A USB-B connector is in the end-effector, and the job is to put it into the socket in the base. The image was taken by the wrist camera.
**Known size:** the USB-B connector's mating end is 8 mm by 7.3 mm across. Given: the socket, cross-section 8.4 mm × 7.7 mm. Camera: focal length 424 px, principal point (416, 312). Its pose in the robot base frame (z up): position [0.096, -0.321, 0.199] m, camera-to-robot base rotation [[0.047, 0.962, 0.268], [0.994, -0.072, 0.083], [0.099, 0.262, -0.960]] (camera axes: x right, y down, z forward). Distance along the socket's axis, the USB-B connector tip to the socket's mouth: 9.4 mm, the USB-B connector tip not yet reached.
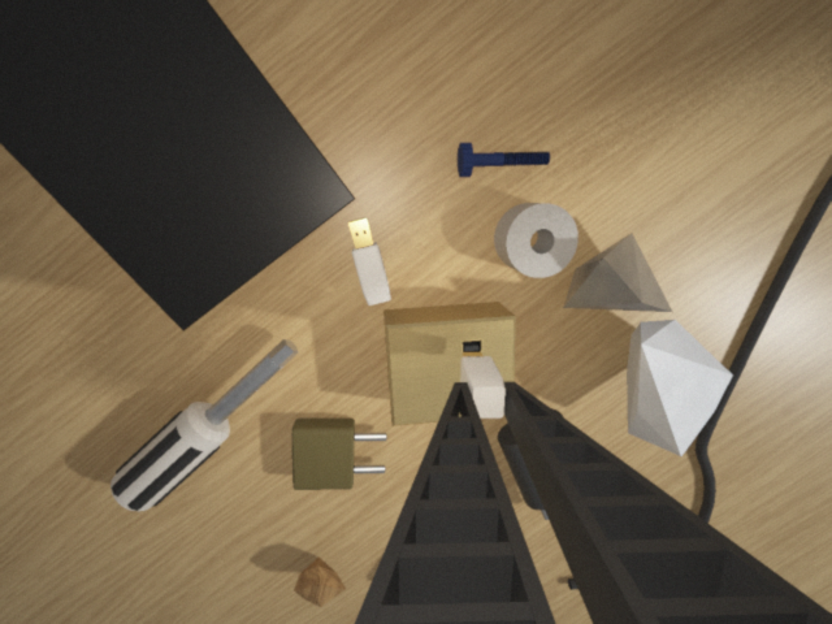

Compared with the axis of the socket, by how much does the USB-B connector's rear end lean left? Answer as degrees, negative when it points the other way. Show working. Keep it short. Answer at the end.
Leading end at (471, 360)
30 mm back along its center line: (484, 392)
If it were straight, that would be at (490, 391)
The difference has a component of 6.1 px left
At about 2.8 px/mm, that's 6.1 / 2.8 = 2.2 mm
Its rear end leans asin(2.2 / 30) = 4° that way, so its leading end points right
=> +4
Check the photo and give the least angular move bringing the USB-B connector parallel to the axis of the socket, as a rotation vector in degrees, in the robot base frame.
[-4, 0, 0]
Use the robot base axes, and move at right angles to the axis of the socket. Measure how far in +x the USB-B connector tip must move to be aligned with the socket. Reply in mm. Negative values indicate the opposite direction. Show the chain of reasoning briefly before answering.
Move right ≈ 2.4 mm, along [0.05, 1.00, 0.00]
Move down in the image ≈ -1.3 mm, along [1.00, -0.05, 0.00]
x: 2.4 × 0.05 + -1.3 × 1.0 = -1.2 mm
=> -1.2
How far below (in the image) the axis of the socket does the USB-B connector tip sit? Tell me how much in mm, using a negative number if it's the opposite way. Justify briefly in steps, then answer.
Leading end at (471, 360), socket at (472, 349)
Gap along the axis ≈ 9.4 mm
Pushed straight in, it lands at (466, 352)
Its miss has a component of 2.7 px down in the image
Scale that way ≈ 2.14 px/mm
Offset = 2.7 / 2.14 = 1.3 mm
=> +1.3
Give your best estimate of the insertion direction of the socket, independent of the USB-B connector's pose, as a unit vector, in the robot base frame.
[0.00, 0.00, -1.00]
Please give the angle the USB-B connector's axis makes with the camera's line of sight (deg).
24
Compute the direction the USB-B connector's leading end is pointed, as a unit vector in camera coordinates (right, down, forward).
[-0.03, -0.27, 0.96]
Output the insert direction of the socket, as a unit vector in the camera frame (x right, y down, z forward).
[-0.10, -0.26, 0.96]
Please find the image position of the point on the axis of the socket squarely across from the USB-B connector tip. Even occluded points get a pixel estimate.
(477, 356)
